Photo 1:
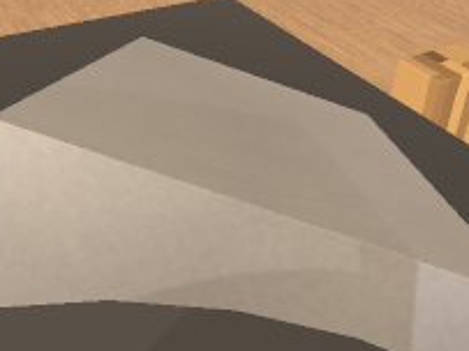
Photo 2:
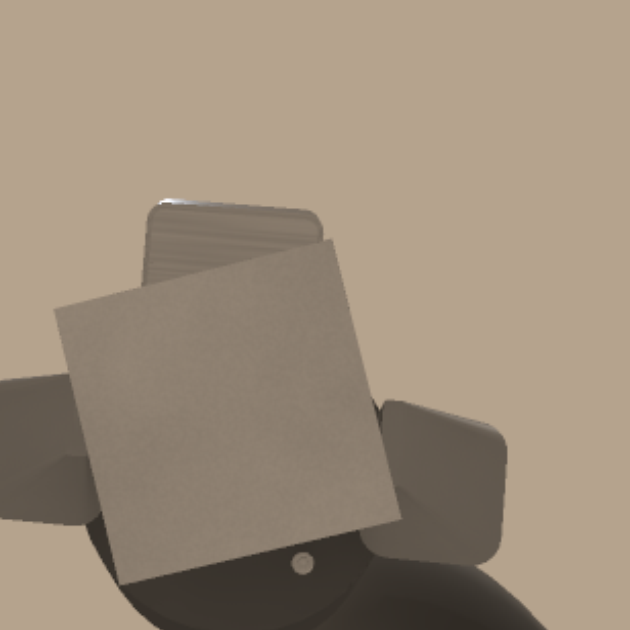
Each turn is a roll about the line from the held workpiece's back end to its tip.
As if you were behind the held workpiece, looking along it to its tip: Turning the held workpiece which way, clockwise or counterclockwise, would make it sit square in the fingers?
counterclockwise
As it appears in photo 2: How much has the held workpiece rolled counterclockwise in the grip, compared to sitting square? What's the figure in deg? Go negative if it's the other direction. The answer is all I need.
19
